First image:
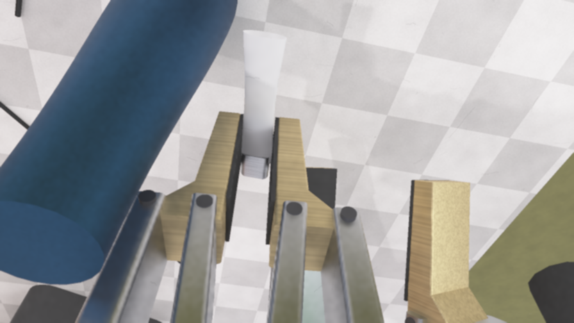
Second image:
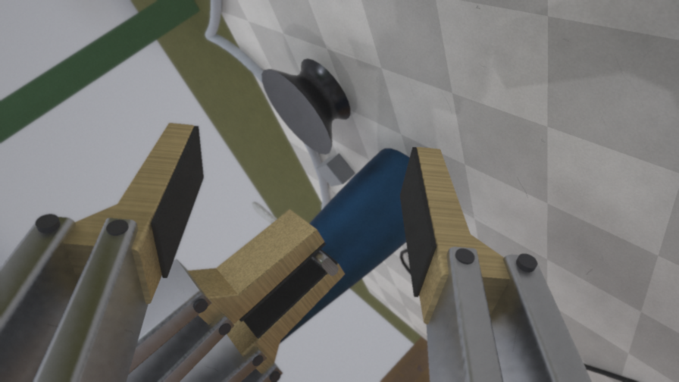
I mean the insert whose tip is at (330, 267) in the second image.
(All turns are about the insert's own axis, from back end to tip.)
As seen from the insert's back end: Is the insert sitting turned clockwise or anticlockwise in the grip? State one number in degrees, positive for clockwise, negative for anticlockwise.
8

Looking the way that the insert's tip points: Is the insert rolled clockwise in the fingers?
yes

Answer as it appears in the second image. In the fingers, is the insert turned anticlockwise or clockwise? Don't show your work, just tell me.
anticlockwise

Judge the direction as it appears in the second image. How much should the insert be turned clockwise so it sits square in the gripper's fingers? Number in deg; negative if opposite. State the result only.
8
